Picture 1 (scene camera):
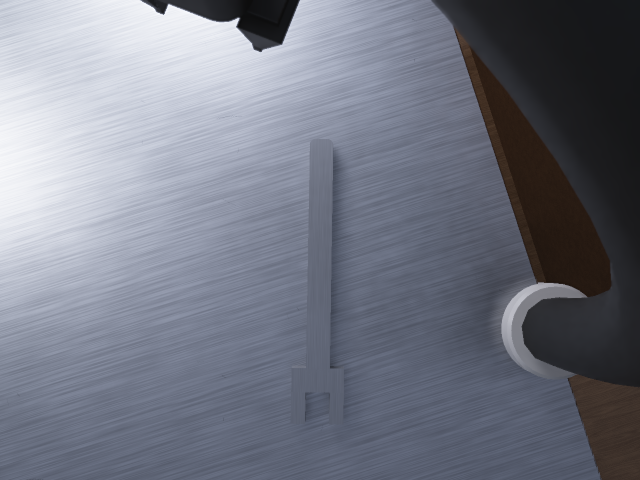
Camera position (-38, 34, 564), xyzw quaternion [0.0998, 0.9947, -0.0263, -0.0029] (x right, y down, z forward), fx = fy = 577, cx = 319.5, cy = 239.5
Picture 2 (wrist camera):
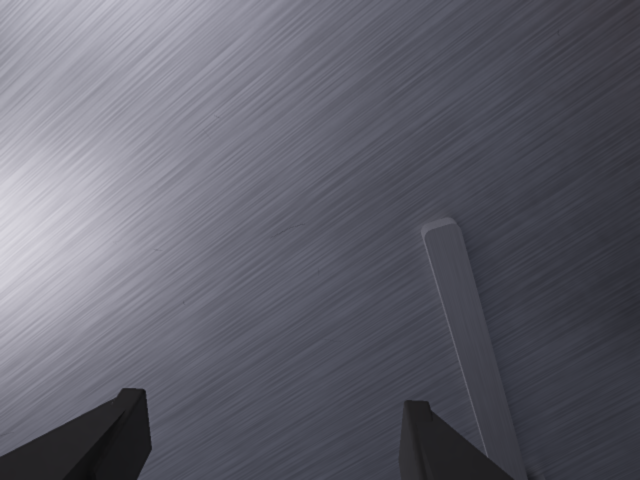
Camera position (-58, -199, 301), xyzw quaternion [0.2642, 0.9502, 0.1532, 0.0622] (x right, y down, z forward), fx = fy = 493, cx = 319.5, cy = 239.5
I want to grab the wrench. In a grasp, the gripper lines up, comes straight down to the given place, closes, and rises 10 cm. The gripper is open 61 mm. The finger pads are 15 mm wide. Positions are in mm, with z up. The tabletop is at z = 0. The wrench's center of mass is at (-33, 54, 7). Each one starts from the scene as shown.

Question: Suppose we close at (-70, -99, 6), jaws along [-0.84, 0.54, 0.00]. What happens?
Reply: A finger catches its edge, and pushes it aside.

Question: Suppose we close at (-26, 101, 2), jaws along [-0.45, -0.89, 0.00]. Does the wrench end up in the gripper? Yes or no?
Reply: No
